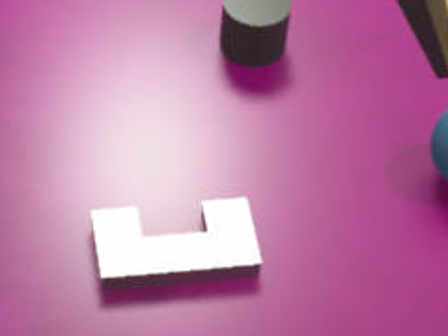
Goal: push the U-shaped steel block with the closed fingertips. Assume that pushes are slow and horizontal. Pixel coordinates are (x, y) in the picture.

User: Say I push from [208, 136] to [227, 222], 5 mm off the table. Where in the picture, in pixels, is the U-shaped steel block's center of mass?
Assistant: [176, 248]

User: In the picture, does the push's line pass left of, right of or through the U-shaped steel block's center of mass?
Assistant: Right of it

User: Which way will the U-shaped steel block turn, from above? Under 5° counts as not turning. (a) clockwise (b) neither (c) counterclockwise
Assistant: a
